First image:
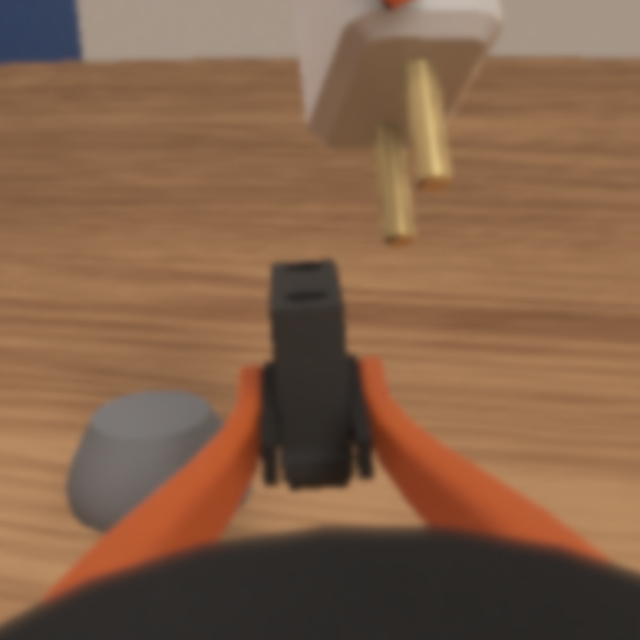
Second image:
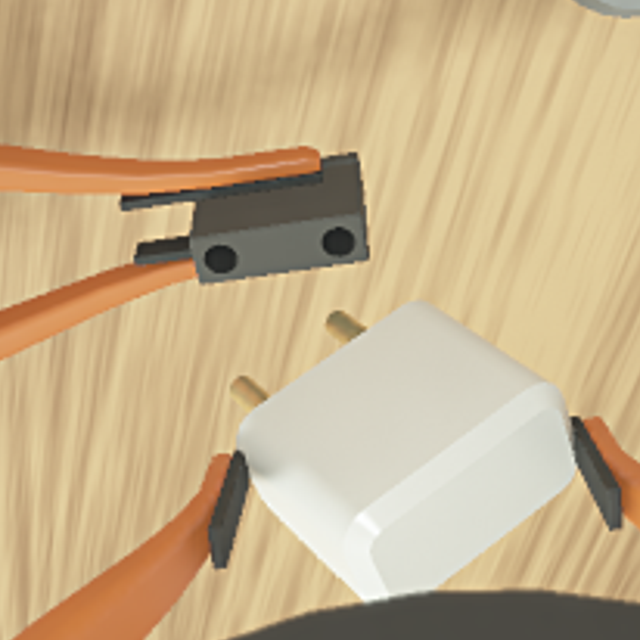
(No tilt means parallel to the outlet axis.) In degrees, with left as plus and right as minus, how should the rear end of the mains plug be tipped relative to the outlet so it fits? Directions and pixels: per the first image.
-3°
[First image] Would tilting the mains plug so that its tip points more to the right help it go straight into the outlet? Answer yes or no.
no
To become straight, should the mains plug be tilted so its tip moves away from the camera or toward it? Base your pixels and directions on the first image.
It should be tilted so its tip moves away from the camera.
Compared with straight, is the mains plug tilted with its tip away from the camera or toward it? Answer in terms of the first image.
It's tilted with its tip toward the camera.
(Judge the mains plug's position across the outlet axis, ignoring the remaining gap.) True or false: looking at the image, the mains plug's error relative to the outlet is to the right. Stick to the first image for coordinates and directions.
True
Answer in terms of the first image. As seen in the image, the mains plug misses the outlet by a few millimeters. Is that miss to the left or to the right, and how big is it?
To the right, 15 mm
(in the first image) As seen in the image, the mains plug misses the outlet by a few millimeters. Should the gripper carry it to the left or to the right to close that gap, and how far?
To the left, 15 mm
